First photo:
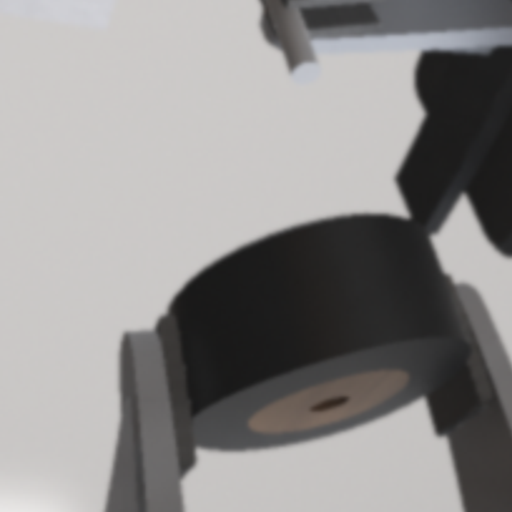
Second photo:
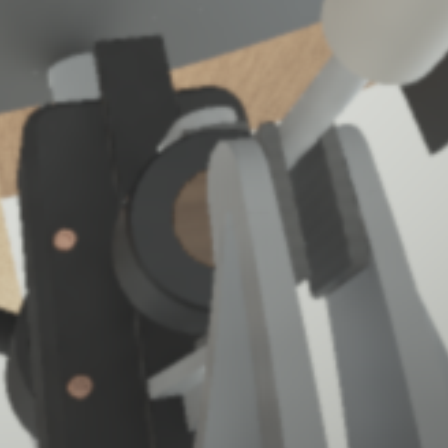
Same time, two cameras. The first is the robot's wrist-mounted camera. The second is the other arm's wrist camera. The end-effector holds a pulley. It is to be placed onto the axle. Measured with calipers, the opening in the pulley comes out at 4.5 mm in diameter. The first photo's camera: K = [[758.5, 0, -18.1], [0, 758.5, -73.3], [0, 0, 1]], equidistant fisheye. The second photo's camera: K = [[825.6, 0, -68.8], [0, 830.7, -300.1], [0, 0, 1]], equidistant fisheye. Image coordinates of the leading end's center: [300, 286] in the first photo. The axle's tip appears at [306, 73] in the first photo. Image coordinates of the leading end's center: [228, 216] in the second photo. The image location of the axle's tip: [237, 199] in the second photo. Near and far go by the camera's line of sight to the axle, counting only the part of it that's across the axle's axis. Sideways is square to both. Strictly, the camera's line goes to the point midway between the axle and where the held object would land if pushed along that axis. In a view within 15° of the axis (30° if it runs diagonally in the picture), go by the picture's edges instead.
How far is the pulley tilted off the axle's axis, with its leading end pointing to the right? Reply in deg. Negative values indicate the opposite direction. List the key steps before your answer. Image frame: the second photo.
Leading end at [228, 216]
10 mm back along its center line: [213, 236]
If it were straight, that would be at [211, 233]
The difference has a component of 1.2 px to the right
At about 5.76 px/mm, that's 1.2 / 5.76 = 0.2 mm
Its rear end leans asin(0.2 / 10) = 1° that way, so its leading end points to the left
Answer: -1

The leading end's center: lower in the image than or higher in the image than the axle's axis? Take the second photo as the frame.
higher

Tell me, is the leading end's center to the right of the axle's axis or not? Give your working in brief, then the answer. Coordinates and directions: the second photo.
Leading end at [228, 216], axle at [237, 199]
Gap along the axis ≈ 27.7 mm
Pushed straight on, it lands at [288, 153]
Its miss has a component of 59.2 px to the right
Scale that way ≈ 7.37 px/mm
Offset = 59.2 / 7.37 = 8.0 mm
Answer: yes

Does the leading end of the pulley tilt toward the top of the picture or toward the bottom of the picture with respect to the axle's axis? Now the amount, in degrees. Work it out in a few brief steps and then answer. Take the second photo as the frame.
Leading end at [228, 216]
10 mm back along its center line: [213, 236]
If it were straight, that would be at [211, 233]
The difference has a component of 2.9 px toward the bottom of the picture
At about 5.51 px/mm, that's 2.9 / 5.51 = 0.5 mm
Its rear end leans asin(0.5 / 10) = 3° that way, so its leading end points toward the top of the picture
Answer: 3° up

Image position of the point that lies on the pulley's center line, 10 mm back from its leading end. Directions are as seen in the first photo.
[319, 361]

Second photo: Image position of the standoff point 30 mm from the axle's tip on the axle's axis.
[180, 257]

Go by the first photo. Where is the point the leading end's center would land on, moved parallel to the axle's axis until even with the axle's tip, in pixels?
[259, 115]
